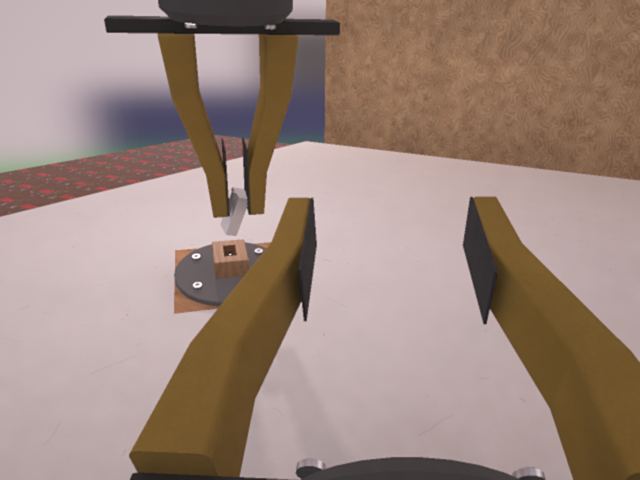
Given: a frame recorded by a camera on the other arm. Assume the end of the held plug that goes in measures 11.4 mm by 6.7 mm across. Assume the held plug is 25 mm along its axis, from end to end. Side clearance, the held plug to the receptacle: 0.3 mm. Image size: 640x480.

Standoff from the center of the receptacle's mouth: 0.011 m

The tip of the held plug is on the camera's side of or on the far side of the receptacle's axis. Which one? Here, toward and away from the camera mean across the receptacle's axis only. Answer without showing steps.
Far side
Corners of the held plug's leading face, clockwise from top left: x=220, y=225, x=230, y=226, x=236, y=236, x=225, y=235
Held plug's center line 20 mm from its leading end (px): x=238, y=200
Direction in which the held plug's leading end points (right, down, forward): [-0.38, 0.84, 0.38]

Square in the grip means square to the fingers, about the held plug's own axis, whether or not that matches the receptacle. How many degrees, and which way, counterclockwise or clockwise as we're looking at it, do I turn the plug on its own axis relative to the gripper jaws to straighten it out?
13 degrees clockwise

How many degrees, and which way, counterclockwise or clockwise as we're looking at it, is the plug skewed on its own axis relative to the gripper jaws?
13 degrees counterclockwise
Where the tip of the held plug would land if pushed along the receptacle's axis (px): x=229, y=247

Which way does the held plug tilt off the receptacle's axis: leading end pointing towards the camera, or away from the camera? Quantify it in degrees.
Towards, 2 degrees
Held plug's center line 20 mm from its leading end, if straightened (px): x=226, y=199
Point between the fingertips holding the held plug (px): x=237, y=207
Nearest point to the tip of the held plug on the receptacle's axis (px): x=228, y=233
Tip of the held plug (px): x=228, y=230
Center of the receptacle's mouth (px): x=229, y=250
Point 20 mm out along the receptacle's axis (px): x=228, y=220
